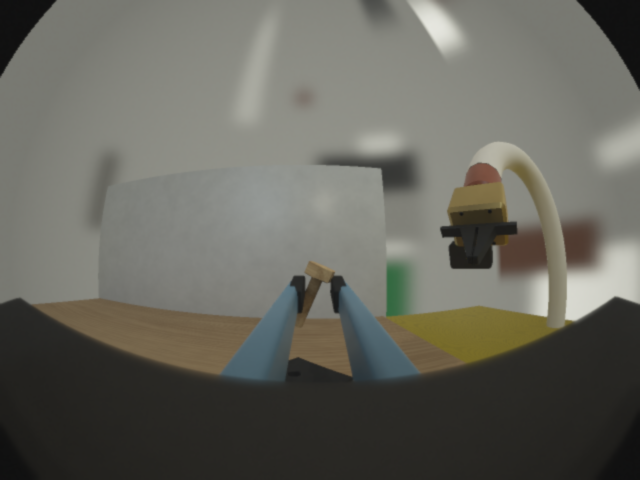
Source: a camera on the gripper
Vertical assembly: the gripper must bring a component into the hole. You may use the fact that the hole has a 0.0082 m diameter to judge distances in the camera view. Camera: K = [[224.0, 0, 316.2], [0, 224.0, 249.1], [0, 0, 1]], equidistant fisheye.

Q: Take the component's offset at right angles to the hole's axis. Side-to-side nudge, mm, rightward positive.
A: -2.3 mm

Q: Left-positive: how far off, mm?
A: -2.3 mm

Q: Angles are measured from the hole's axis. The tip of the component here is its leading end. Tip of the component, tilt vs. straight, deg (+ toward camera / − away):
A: -7.7°

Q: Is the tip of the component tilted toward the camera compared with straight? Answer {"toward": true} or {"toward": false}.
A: {"toward": false}

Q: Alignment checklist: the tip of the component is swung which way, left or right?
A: left

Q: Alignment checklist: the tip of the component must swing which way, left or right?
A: right

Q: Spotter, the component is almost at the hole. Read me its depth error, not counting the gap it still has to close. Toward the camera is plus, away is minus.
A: -3.0 mm

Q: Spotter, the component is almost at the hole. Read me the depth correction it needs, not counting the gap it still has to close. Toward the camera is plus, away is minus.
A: +3.0 mm

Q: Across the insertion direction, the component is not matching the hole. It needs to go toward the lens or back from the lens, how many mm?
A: Toward the lens, 3.0 mm.
